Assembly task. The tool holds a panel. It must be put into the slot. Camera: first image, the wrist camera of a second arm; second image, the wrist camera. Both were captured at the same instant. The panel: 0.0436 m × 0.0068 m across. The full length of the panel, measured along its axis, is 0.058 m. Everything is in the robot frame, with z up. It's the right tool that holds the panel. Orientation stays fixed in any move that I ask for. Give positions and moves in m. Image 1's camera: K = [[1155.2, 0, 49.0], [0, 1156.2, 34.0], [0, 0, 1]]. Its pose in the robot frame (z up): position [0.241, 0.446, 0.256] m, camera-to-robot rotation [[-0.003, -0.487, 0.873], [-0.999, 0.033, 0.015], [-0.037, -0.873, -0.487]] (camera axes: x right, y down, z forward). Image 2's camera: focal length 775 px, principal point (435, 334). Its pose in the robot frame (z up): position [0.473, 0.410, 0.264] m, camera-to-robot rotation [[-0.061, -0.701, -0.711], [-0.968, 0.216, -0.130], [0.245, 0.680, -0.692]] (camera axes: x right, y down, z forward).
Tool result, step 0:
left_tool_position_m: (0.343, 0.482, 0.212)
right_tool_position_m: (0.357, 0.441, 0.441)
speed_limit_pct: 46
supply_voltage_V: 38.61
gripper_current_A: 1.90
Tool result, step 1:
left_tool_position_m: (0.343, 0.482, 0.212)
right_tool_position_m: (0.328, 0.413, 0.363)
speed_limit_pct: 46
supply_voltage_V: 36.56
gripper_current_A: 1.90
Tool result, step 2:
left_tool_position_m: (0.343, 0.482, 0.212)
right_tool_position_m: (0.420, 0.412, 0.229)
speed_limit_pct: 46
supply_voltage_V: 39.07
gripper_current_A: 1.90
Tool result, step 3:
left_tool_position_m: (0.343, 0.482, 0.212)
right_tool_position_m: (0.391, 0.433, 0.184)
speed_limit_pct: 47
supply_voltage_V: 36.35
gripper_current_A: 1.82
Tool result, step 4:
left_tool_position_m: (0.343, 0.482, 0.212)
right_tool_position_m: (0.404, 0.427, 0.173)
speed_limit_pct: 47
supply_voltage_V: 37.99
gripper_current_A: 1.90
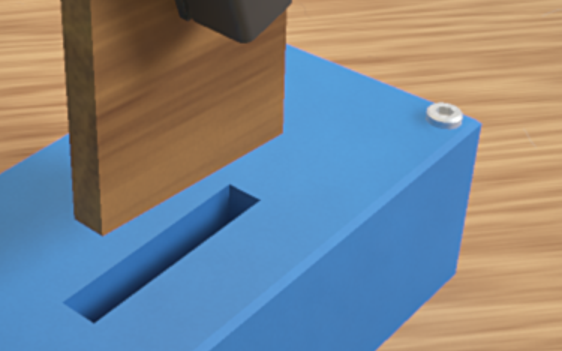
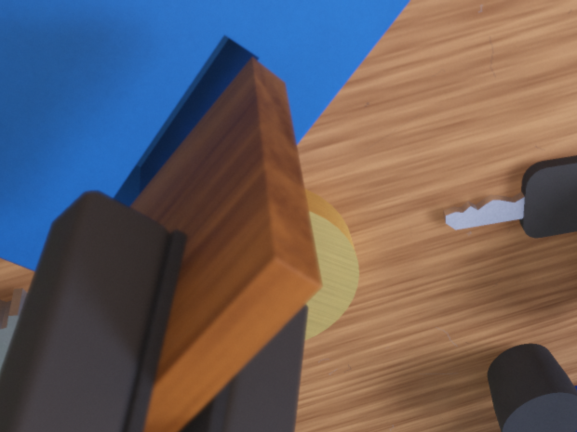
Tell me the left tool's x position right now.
0.343

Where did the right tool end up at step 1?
(0.328, 0.413, 0.363)

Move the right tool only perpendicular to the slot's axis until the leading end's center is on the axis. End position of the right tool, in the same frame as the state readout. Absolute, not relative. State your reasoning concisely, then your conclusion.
Now at (0.404, 0.427, 0.173)
Move by (-0.003, 0.003, 0.000)
x: 0.404 - 0.003 = 0.401
y: 0.427 + 0.003 = 0.430
z: 0.173 + 0.000 = 0.173
So: (0.401, 0.430, 0.173)

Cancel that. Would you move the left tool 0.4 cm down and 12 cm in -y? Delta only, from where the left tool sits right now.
(0.000, -0.120, -0.004)
